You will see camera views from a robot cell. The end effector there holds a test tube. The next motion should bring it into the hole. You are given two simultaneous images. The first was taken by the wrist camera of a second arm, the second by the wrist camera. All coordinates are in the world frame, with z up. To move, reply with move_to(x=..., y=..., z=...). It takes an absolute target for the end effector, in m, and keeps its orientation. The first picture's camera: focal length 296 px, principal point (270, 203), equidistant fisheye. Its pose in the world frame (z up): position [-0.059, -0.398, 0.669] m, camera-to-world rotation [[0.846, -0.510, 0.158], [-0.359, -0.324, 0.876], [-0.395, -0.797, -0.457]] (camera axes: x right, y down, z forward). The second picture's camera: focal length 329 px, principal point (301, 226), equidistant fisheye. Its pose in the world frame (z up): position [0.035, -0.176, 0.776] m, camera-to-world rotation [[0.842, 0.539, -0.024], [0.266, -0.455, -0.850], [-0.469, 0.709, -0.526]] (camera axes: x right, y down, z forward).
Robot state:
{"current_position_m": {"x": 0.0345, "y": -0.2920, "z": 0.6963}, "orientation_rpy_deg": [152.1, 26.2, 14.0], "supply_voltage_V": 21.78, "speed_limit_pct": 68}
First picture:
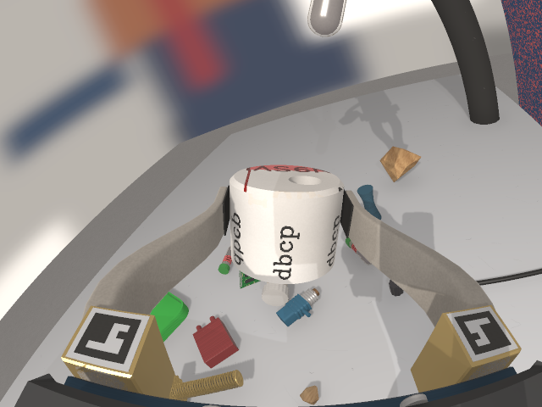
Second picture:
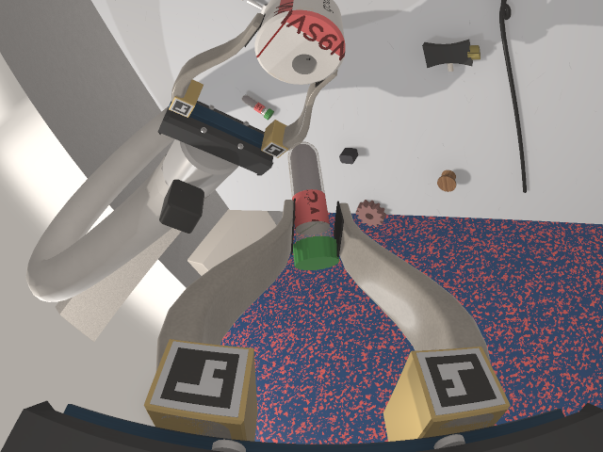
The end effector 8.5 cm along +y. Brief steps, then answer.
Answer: Now at {"x": 0.0345, "y": -0.2920, "z": 0.6963}
Move by {"x": 0.0000, "y": 0.0850, "z": 0.0000}
x: 0.0345 + 0.0000 = 0.0345
y: -0.2920 + 0.0850 = -0.2070
z: 0.6963 + 0.0000 = 0.6963
=> move_to(x=0.0345, y=-0.2070, z=0.6963)
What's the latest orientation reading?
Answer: [152.1, 26.2, 14.0]
